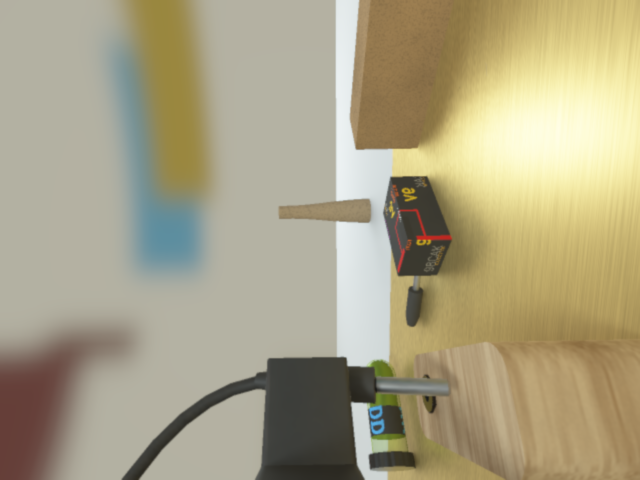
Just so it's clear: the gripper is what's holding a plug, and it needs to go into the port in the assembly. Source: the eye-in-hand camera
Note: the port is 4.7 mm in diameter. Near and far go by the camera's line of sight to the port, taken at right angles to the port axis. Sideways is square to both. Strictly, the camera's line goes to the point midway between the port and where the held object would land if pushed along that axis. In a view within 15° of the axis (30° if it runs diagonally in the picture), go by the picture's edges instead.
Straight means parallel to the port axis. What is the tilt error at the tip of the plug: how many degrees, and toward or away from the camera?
13° toward the camera
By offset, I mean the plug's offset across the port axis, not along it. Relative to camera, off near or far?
Near
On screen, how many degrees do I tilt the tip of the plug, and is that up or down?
3°, up
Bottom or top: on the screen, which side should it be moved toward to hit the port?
bottom
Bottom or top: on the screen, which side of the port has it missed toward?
top
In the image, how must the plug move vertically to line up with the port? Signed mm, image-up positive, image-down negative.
-1 mm
